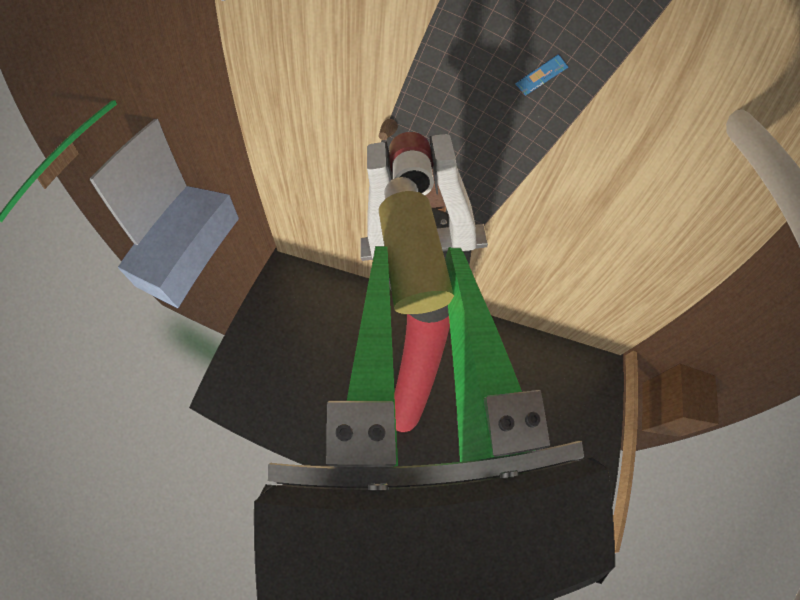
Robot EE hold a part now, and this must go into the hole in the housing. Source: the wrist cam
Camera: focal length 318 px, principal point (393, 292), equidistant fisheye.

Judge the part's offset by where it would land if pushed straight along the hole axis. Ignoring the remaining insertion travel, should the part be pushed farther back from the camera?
Yes.
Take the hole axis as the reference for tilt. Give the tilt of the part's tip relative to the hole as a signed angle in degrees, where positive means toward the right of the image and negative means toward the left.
-6.6°
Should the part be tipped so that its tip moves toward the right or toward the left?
Its tip should move toward the right.
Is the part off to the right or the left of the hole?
It's off to the left.
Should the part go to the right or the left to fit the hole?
It should go to the right.
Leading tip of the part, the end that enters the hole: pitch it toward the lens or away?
Away
